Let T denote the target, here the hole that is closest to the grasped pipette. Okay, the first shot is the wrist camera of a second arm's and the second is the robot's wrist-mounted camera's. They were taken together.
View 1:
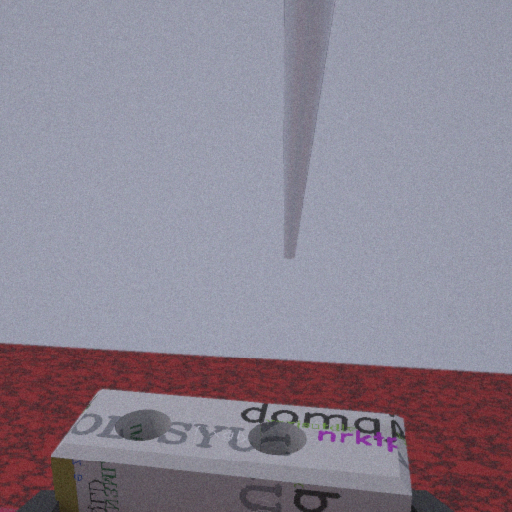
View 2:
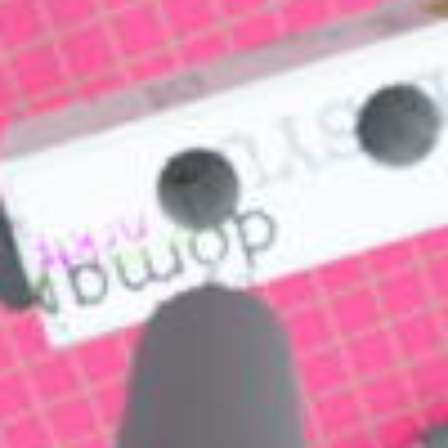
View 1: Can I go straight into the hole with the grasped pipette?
No. Tilt the grasped pipette's rear end 4° left, pivoting on its leading end. Shift the grasped pipette 1 mm left and 3 mm to the near side. Then slide it straight in.
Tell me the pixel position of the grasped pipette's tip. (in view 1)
(288, 257)
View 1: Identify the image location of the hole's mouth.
(277, 437)
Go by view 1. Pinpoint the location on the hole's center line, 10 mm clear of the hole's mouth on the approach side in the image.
(277, 373)
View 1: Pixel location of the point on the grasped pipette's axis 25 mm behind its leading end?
(304, 59)
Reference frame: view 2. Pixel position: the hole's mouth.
(198, 190)
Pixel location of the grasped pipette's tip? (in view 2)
(216, 269)
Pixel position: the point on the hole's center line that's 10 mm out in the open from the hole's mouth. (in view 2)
(204, 203)
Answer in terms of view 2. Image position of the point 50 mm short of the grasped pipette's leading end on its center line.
(212, 386)
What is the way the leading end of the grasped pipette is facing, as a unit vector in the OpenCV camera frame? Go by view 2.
[0.06, -0.24, 0.97]
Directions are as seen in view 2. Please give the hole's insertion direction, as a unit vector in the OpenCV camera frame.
[-0.01, -0.24, 0.97]
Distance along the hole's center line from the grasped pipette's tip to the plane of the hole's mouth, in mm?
25 mm
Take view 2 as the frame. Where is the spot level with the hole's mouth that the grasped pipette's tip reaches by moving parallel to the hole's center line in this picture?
(199, 229)
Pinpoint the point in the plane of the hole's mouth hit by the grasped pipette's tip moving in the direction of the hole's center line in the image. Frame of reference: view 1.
(286, 424)
